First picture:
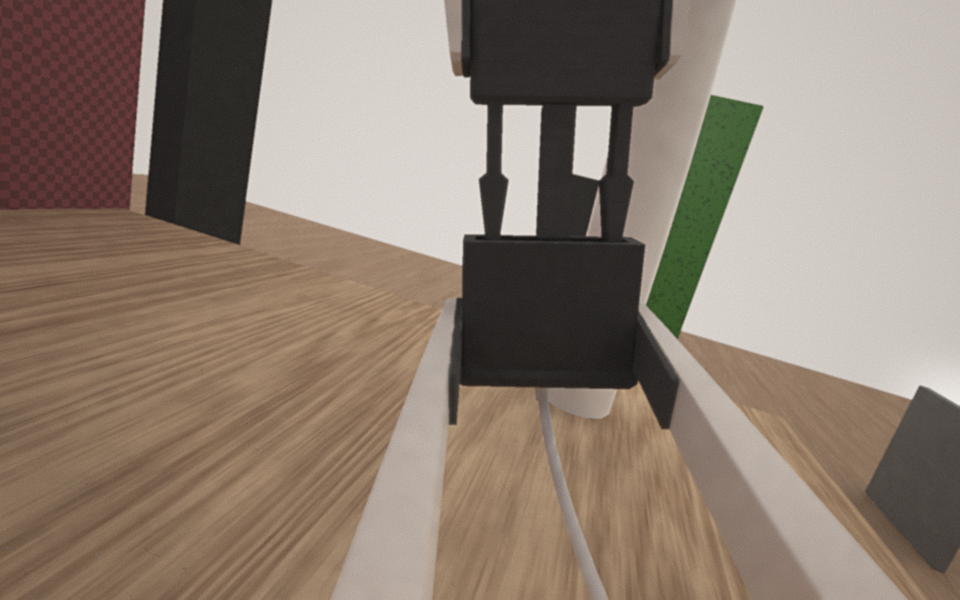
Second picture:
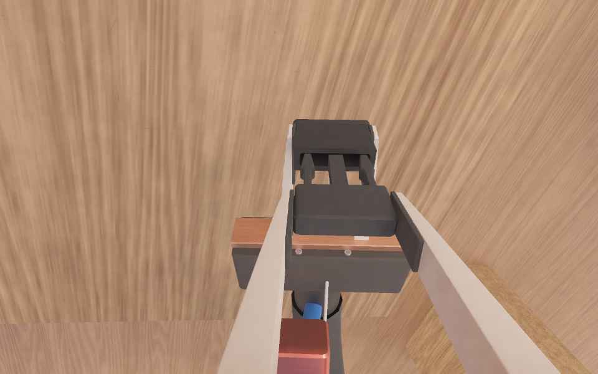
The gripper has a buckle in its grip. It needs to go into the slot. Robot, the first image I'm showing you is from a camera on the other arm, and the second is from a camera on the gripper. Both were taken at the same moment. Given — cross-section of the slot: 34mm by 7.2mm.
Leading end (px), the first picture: (551, 238)
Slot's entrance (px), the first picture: (550, 239)
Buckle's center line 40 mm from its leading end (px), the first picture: (561, 43)
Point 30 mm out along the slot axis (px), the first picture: (558, 96)
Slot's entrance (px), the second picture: (334, 160)
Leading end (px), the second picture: (335, 160)
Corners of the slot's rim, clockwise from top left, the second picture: (299, 152), (370, 154), (368, 167), (299, 165)
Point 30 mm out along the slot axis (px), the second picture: (339, 195)
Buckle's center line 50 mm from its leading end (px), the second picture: (344, 227)
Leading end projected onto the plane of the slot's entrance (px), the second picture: (335, 159)
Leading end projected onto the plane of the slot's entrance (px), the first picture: (551, 239)

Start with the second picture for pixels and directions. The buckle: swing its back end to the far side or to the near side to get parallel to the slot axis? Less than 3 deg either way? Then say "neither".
neither
